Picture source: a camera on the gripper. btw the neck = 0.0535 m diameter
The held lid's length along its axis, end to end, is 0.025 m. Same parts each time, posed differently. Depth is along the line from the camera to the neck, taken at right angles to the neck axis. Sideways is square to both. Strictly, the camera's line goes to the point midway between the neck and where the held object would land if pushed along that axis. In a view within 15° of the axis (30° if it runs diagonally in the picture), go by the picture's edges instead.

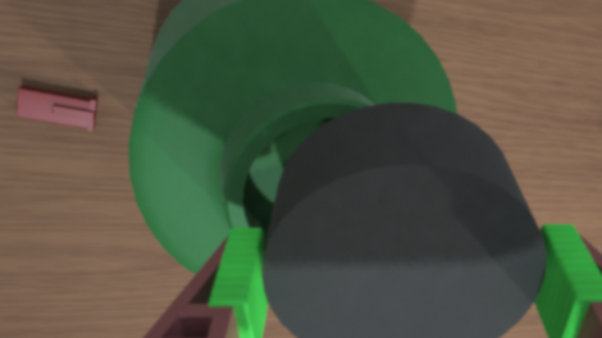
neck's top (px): (325, 195)
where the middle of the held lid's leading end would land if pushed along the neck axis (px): (377, 186)
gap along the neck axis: 13.2 mm

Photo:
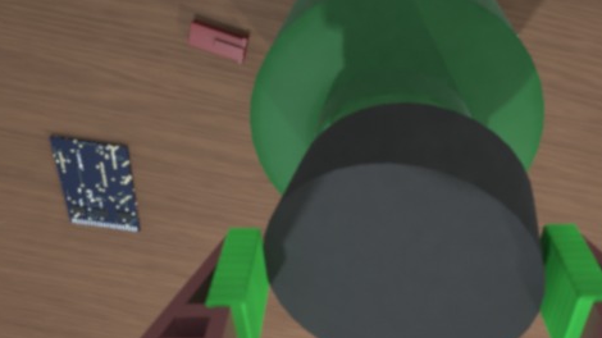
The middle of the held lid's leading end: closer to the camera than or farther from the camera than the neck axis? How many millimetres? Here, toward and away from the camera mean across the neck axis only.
8.3 mm closer
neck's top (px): (394, 169)
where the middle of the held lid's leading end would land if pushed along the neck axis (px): (406, 146)
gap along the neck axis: 31.2 mm

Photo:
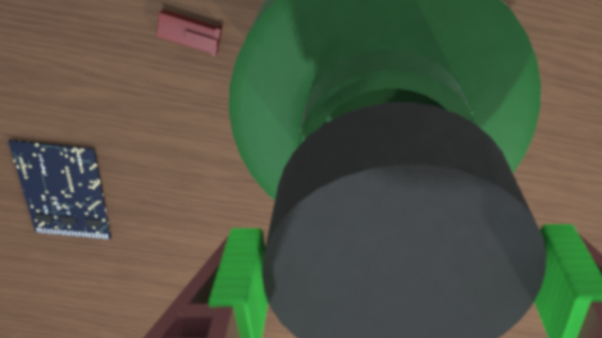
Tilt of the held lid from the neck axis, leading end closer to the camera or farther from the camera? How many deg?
0 deg
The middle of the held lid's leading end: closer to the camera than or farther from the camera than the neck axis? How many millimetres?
0.0 mm
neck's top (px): (388, 157)
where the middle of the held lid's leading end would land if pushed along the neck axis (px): (388, 157)
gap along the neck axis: 24.4 mm

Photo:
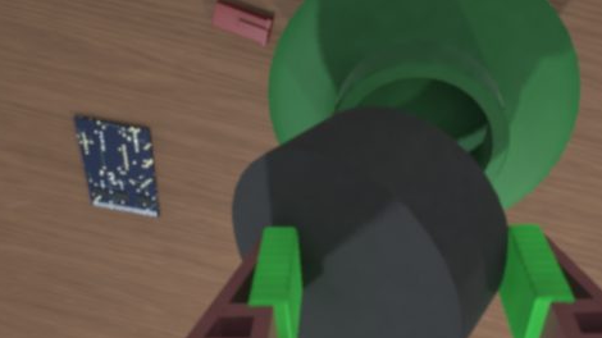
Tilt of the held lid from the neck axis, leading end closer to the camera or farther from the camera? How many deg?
3 deg farther
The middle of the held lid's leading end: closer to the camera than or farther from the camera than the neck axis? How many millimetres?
3.1 mm farther
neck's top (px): (416, 147)
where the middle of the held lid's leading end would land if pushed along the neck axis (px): (398, 155)
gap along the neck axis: 31.2 mm

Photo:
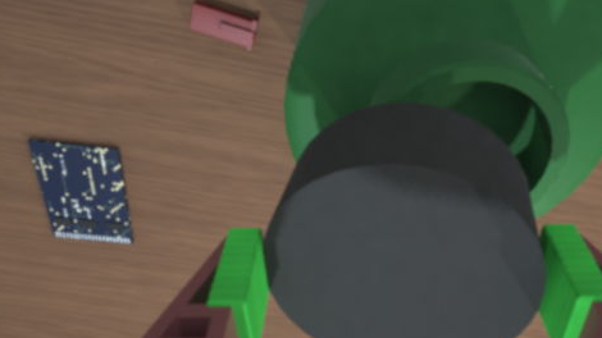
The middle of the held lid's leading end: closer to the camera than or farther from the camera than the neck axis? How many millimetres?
2.4 mm farther
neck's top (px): (467, 158)
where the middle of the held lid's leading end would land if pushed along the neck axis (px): (402, 182)
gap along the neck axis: 12.0 mm

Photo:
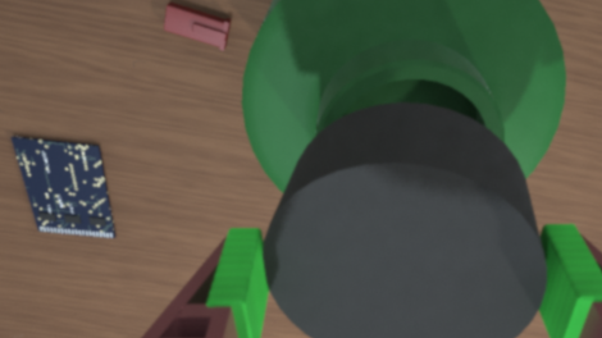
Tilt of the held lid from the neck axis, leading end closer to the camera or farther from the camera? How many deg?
2 deg farther
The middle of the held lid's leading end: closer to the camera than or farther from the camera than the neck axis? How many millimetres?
3.9 mm farther
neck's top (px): (409, 151)
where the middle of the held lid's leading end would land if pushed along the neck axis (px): (399, 165)
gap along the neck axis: 20.6 mm

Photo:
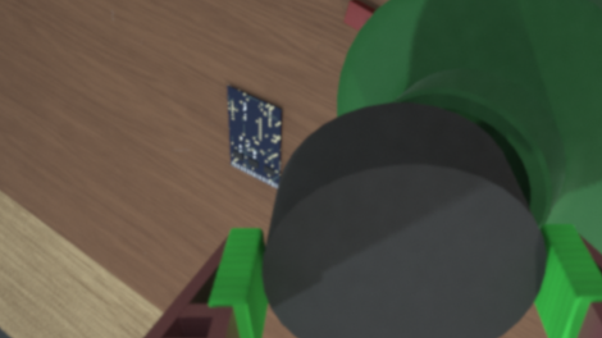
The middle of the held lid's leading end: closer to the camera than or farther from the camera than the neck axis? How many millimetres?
3.5 mm farther
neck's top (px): (448, 183)
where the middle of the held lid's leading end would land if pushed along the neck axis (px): (424, 175)
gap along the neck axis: 17.7 mm

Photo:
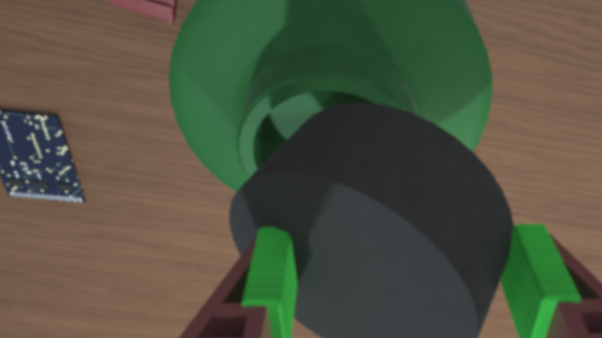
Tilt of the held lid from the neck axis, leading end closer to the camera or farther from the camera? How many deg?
1 deg closer
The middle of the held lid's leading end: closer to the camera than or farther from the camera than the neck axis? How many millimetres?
3.7 mm closer
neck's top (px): (329, 156)
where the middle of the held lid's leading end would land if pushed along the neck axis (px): (387, 145)
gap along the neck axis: 24.4 mm
